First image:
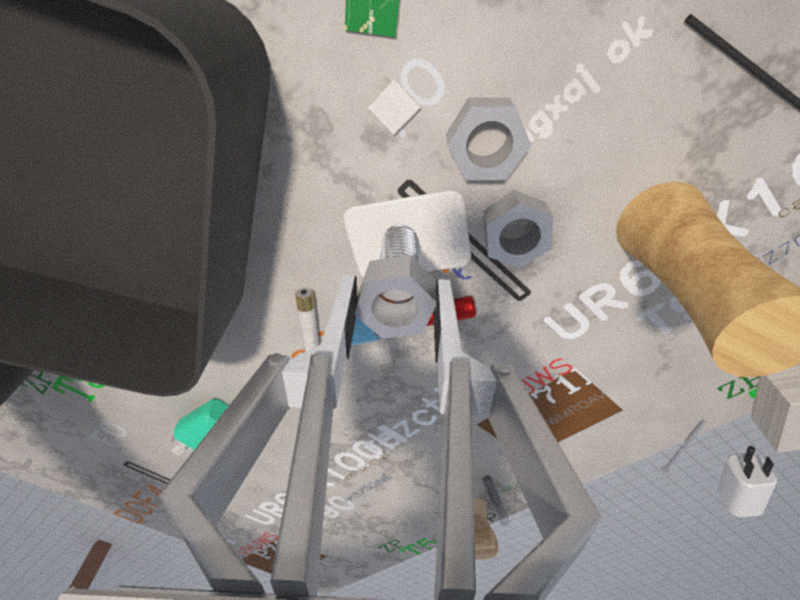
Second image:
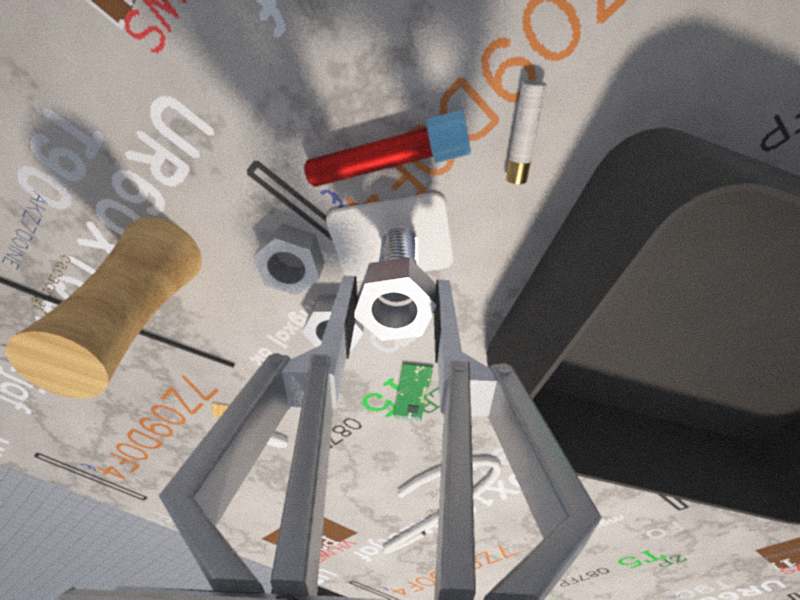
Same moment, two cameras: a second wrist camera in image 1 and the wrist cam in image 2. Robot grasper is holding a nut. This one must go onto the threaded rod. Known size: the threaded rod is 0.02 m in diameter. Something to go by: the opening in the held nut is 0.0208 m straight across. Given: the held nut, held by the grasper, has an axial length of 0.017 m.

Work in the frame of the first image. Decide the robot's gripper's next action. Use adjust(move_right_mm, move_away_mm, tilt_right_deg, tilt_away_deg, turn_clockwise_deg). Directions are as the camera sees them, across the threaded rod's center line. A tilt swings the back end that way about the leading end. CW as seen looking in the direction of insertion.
adjust(0.1, 0.0, 0, 0, 0)
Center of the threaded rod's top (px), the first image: (397, 285)
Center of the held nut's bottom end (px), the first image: (396, 286)
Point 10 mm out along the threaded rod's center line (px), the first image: (396, 297)
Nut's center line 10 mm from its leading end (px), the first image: (395, 299)
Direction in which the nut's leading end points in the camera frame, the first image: [0.04, -0.60, 0.80]
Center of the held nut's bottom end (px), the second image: (396, 288)
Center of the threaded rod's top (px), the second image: (396, 286)
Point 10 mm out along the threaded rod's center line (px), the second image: (395, 299)
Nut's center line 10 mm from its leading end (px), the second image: (395, 301)
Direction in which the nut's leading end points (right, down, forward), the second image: [0.04, -0.60, 0.80]
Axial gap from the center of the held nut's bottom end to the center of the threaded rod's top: 1.1 mm
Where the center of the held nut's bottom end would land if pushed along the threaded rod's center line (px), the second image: (396, 286)
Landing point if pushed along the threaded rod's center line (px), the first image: (396, 285)
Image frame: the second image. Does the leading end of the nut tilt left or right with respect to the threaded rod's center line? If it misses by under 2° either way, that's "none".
none
